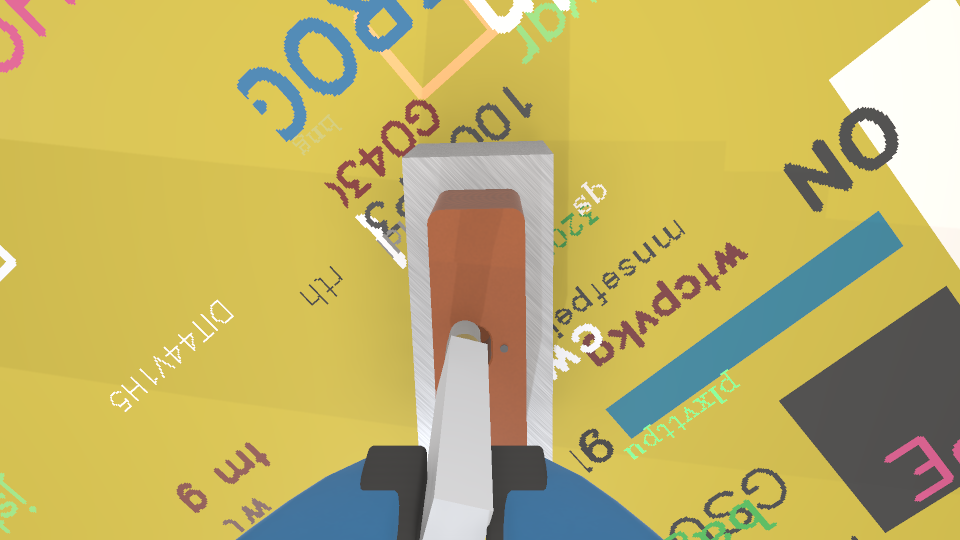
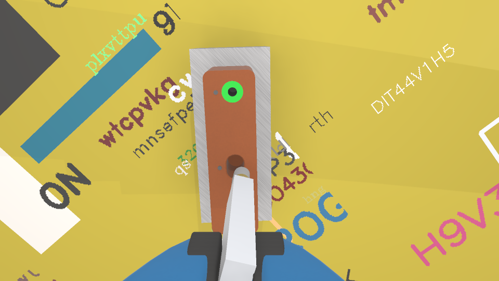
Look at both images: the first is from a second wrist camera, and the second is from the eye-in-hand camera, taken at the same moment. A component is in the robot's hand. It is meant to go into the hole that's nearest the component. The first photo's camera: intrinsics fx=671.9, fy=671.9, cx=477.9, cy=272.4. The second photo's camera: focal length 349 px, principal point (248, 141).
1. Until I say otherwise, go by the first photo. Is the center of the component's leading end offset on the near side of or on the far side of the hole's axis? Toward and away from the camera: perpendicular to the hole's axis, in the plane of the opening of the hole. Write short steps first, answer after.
The first photo: tip at (463, 337), hole at (474, 348)
The second photo: tip at (240, 175), hole at (235, 167)
Let g be the gap along the axis, d the offset away from the first photo's camera, and s the offset to the right in the first photo
s ≈ -3.0 mm
In the first photo it looks -2.6 mm out along the axis: 0.38 g + 0.92 d + 0.02 s = -2.6
In the second photo it looks 3.8 mm out along the axis: 0.34 g - 0.94 d - 0.04 s = 3.8
Solving: g = 1.5 mm, d = -3.4 mm
So: Near side
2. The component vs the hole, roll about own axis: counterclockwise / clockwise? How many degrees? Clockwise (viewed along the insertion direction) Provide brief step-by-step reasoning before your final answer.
Across its tip, its midline runs from (452, 334) to (474, 340)
Matched to the hole, that would run from (452, 337) to (474, 337)
So it's rolled about 16° clockwise
So: Clockwise, 16 deg
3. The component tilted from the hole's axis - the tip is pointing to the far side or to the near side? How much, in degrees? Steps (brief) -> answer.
If it were straight, the component would be seen about 22° from end-on
It's seen about 21° from end-on
Its tail end leans 22 - 21 = 1° to the near side, so its tip points to the far side
So: Far side, 1 deg
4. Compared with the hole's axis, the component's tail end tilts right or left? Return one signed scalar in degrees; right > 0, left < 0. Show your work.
Tip at (463, 337)
50 mm back along its center line: (457, 442)
If it were straight, that would be at (451, 443)
The difference has a component of 6.3 px right
At about 5.72 px/mm, that's 6.3 / 5.72 = 1.1 mm
Its tail end leans asin(1.1 / 50) = 1° that way, so its tip points left
So: 1
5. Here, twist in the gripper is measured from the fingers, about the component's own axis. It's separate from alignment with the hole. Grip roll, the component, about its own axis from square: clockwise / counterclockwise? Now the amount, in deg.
Clockwise, 14 deg
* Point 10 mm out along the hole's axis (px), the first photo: (473, 365)
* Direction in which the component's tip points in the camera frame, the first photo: [0.00, -0.27, 0.96]
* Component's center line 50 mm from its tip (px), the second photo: (237, 230)
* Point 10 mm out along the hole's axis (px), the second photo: (235, 174)
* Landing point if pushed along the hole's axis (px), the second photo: (240, 174)
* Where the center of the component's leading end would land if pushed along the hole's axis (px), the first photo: (463, 335)
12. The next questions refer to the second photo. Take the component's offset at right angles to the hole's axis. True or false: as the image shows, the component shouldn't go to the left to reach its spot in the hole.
False
